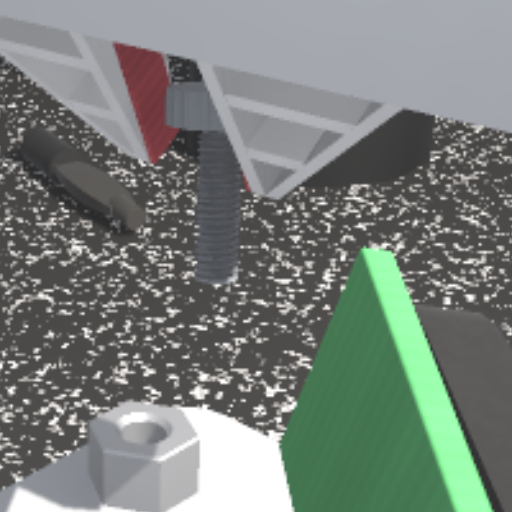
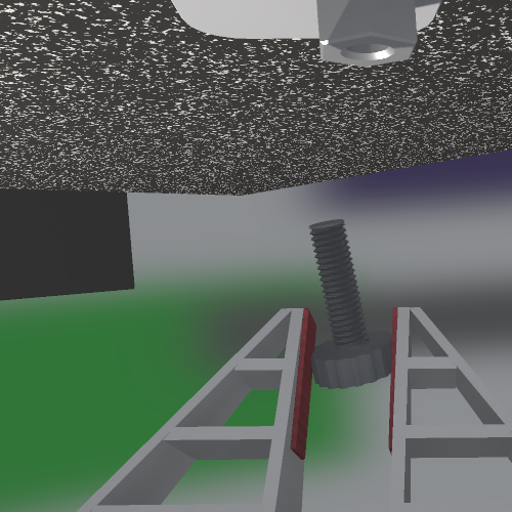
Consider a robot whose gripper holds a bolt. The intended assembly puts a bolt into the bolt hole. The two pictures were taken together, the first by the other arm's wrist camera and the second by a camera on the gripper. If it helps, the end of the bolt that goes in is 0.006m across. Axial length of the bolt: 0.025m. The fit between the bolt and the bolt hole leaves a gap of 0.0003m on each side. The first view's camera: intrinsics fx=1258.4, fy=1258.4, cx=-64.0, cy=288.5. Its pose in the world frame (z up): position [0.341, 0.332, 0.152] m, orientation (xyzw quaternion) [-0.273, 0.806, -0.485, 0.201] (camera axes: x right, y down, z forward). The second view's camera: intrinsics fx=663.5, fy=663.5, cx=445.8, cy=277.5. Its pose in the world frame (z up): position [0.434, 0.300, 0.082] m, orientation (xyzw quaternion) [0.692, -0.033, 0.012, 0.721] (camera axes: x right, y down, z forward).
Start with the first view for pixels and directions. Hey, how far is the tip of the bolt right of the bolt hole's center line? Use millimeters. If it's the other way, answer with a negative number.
9.2
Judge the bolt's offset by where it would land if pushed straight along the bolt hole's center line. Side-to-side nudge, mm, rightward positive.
-9.2 mm
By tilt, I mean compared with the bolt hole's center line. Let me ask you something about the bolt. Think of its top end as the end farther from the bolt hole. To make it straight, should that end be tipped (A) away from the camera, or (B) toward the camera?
B
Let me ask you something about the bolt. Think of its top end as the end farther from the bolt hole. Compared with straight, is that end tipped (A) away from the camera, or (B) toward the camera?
A
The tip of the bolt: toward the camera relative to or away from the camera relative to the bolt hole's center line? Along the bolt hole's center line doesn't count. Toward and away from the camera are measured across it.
Toward
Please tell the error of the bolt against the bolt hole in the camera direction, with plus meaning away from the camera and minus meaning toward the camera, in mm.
-1.7 mm
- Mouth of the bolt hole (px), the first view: (143, 428)
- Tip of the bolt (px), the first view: (215, 278)
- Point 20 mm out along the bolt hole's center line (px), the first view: (145, 305)
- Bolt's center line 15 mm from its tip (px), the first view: (219, 167)
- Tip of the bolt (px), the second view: (326, 222)
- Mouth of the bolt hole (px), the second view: (367, 52)
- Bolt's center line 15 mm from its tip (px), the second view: (345, 312)
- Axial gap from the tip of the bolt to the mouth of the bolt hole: 25.3 mm
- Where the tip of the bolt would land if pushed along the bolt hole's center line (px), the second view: (314, 62)
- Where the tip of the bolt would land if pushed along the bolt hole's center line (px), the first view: (208, 437)
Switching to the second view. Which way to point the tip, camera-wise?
Away from the camera.
